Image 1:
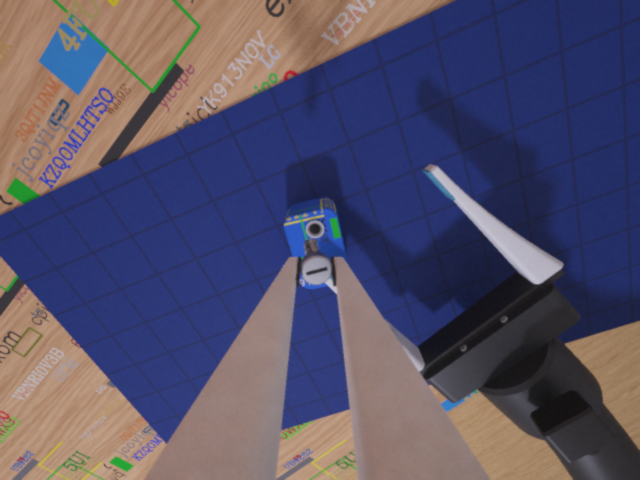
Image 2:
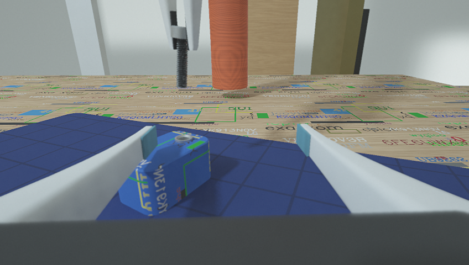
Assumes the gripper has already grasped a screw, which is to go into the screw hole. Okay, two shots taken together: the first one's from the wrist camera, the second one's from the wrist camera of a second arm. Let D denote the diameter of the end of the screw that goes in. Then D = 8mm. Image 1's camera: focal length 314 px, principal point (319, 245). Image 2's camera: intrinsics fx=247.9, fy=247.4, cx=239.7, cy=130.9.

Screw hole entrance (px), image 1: (315, 229)
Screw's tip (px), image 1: (310, 244)
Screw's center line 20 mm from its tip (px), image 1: (313, 256)
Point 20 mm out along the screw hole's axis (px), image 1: (314, 239)
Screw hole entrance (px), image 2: (183, 137)
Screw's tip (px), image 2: (181, 87)
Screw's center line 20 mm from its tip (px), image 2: (182, 58)
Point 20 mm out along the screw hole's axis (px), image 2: (181, 111)
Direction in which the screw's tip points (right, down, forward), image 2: [-0.11, 0.92, 0.37]
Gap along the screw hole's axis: 37 mm
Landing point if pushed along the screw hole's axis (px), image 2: (185, 135)
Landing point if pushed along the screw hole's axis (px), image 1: (311, 224)
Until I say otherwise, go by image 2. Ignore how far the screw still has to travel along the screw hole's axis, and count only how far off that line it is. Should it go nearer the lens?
Yes
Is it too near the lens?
No
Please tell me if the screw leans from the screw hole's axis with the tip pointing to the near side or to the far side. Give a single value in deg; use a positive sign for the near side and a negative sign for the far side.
-3
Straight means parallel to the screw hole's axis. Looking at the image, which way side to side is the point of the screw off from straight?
Left
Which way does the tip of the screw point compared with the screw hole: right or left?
Left
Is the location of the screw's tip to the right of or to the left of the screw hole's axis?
Right
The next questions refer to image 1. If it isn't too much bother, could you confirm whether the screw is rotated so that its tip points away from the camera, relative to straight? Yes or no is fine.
Yes
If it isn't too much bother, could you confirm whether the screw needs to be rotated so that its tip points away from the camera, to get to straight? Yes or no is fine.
No
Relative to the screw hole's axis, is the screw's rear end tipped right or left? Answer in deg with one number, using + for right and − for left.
+5
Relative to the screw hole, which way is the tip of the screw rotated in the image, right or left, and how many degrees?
Left, 5 degrees
